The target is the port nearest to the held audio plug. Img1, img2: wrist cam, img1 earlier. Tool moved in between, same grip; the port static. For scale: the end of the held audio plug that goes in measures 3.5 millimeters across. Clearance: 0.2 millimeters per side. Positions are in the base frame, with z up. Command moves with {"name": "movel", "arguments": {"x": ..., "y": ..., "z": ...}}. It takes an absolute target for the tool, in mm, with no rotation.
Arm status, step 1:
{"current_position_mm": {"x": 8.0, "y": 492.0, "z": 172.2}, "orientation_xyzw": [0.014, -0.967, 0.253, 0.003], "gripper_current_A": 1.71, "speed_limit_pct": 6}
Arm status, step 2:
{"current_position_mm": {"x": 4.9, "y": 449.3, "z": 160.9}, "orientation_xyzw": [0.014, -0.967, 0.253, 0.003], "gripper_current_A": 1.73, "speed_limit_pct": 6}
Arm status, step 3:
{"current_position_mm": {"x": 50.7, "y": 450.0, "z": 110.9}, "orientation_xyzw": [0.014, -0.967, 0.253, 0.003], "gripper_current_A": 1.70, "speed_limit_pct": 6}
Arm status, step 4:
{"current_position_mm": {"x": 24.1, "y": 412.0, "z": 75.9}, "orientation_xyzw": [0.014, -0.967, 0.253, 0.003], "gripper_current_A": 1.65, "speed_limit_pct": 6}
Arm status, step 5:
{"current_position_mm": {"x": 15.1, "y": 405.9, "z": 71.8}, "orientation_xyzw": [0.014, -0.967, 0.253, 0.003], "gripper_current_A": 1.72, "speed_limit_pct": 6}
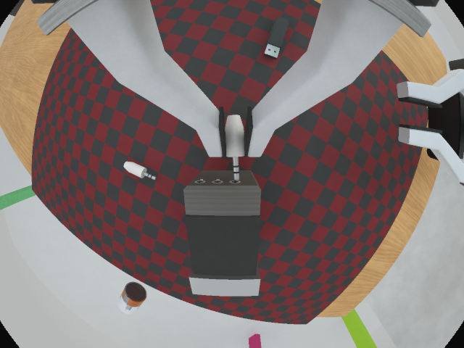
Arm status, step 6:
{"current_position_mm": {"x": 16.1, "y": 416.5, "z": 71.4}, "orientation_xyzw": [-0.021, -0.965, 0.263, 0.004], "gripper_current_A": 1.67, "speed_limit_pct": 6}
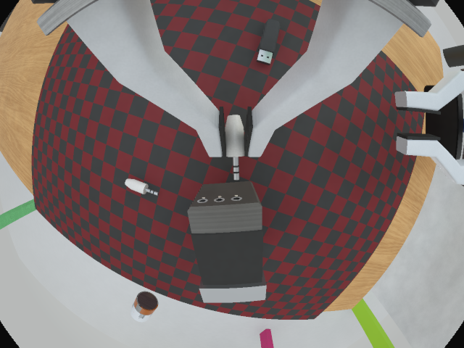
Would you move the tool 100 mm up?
{"name": "movel", "arguments": {"x": 16.1, "y": 416.5, "z": 171.4}}
